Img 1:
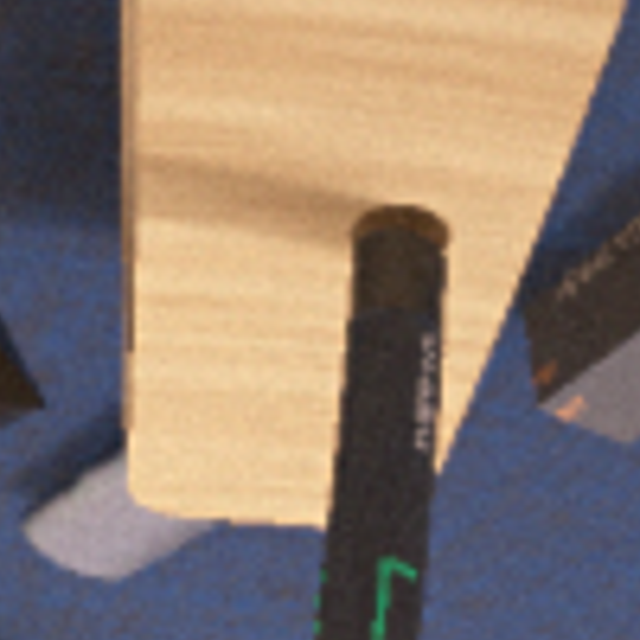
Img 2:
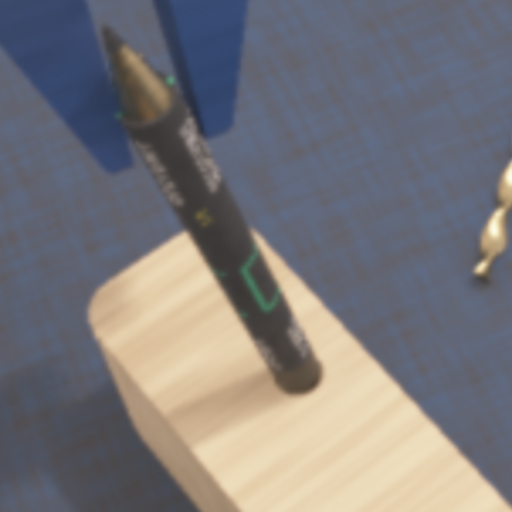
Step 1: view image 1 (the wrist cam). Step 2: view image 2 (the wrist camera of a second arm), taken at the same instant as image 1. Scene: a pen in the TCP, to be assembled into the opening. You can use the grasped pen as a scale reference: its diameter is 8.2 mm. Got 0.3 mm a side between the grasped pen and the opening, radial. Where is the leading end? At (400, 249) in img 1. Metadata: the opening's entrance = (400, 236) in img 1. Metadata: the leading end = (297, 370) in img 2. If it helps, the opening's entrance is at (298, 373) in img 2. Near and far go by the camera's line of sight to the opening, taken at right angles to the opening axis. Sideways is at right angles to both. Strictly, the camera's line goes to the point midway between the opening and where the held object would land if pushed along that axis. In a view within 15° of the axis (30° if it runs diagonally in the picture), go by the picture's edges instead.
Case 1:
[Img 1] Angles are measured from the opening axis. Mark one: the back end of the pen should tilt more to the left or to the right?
right
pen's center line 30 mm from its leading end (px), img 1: (376, 550)
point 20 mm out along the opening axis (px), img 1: (424, 429)
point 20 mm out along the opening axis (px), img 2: (286, 316)
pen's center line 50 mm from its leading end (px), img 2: (224, 241)
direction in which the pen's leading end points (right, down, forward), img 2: [0.14, 0.45, 0.88]
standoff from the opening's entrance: 0.15 cm
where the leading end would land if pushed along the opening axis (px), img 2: (298, 374)
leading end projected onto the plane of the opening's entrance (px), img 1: (398, 237)
